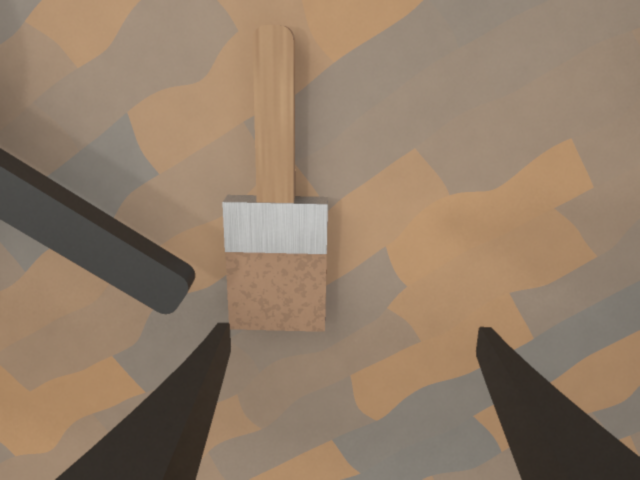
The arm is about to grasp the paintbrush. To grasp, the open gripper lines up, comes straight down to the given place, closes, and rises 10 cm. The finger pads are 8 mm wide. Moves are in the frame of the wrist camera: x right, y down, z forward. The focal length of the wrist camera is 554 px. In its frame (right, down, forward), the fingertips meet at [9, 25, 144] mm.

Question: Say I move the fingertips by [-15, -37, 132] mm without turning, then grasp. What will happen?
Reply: A finger hits the paintbrush on the way in.

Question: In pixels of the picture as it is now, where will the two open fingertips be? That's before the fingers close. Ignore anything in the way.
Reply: [243, 215] and [371, 217]

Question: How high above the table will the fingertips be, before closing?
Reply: 8 mm

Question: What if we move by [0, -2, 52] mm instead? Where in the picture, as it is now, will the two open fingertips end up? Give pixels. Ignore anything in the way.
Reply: [254, 304] and [435, 307]

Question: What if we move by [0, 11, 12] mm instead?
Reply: [237, 366] and [464, 370]

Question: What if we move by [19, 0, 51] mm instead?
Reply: [307, 310] and [489, 313]

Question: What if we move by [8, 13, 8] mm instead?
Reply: [263, 375] and [497, 380]

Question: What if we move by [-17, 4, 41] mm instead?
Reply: [199, 325] and [390, 328]

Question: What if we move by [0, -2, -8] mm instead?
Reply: [225, 333] and [486, 337]

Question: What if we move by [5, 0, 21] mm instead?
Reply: [259, 323] and [474, 326]

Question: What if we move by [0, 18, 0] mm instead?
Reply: [230, 406] and [477, 411]
